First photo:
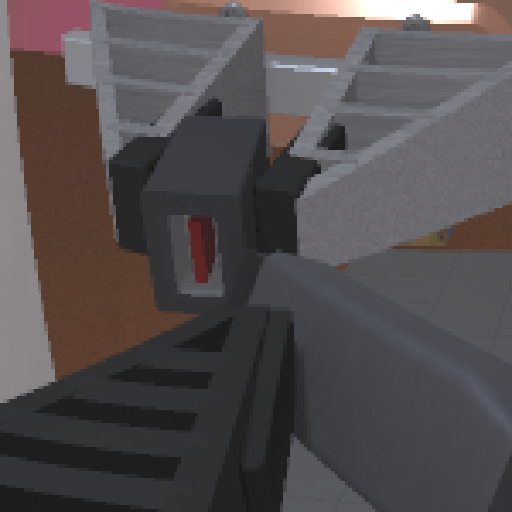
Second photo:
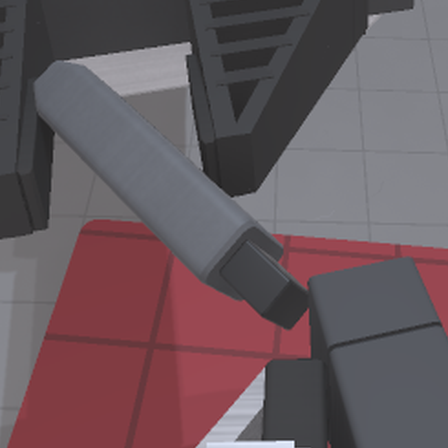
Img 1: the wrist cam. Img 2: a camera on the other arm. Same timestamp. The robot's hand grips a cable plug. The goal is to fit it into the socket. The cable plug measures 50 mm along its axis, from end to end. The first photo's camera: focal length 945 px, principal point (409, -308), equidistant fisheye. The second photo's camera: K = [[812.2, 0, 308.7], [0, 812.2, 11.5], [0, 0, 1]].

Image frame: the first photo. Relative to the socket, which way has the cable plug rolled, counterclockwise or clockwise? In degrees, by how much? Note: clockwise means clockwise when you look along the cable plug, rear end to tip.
27° clockwise
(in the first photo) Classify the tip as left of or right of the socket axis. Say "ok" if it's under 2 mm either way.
right
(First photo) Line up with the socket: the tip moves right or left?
left
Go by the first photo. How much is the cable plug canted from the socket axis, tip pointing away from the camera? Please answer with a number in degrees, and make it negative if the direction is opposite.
+23
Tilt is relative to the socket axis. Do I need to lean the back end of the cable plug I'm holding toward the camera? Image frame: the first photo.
No.
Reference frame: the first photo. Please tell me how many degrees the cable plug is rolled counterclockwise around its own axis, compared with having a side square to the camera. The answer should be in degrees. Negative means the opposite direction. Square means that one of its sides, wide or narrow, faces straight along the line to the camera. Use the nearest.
+23
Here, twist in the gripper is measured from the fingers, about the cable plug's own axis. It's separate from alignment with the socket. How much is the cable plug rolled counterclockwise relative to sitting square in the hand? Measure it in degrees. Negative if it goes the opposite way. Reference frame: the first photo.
-24
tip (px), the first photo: (250, 296)
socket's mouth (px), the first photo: (196, 256)
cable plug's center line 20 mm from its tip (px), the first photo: (331, 359)
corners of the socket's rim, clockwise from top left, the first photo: (167, 214), (215, 217), (224, 296), (177, 293)
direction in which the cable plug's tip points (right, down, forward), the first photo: [-0.54, 0.22, 0.81]
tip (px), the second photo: (290, 307)
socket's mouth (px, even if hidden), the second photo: (360, 320)
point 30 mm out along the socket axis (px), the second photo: (303, 153)
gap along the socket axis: 5.4 mm
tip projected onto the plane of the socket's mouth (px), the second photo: (300, 345)
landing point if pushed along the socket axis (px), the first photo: (256, 272)
